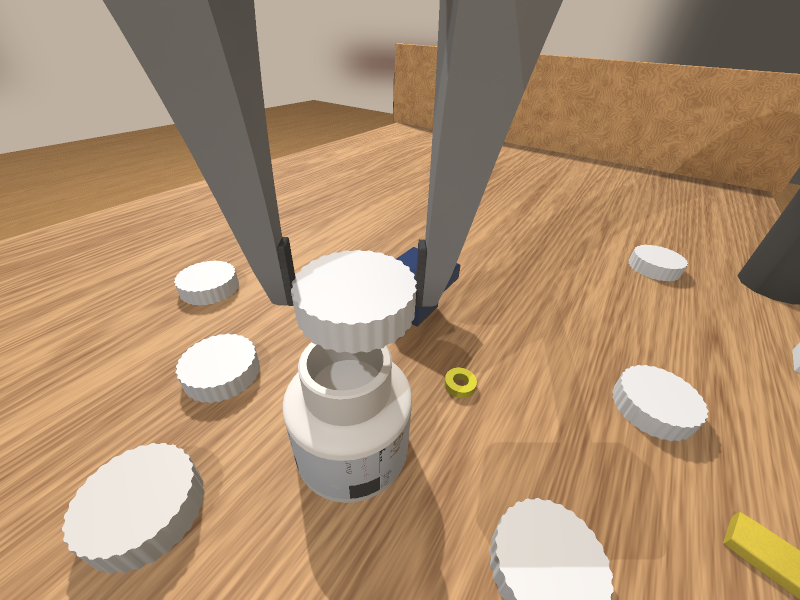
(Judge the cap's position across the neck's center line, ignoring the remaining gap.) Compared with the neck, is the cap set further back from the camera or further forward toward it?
Further back
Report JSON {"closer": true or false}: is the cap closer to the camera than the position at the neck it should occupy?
{"closer": false}
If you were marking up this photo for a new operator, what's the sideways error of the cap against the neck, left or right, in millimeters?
Right, 6 mm
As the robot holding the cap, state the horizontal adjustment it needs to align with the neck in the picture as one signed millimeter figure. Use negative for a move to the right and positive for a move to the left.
+6 mm
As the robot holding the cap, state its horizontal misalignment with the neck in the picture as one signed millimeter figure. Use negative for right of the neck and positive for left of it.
-6 mm
